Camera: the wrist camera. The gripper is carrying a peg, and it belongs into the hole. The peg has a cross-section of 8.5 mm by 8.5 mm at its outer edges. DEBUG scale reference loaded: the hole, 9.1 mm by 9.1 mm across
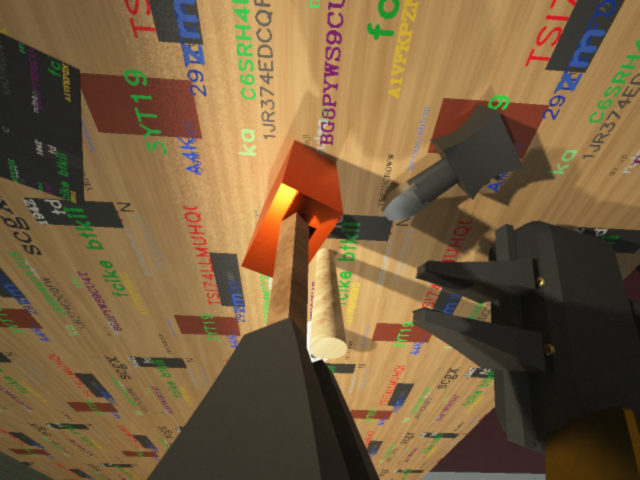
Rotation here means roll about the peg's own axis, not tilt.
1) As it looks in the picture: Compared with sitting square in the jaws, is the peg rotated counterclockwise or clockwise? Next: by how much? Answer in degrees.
Counterclockwise, 11°
